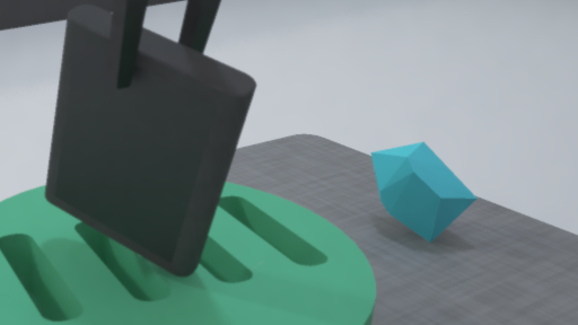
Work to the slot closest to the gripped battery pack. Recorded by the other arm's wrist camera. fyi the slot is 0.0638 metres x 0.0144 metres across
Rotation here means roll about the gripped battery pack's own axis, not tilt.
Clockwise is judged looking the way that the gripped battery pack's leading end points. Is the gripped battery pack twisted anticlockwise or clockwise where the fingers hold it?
anticlockwise
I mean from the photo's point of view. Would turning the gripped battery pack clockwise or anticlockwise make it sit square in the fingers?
clockwise
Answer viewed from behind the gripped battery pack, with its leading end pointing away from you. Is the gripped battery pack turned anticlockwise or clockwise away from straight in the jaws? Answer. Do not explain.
anticlockwise
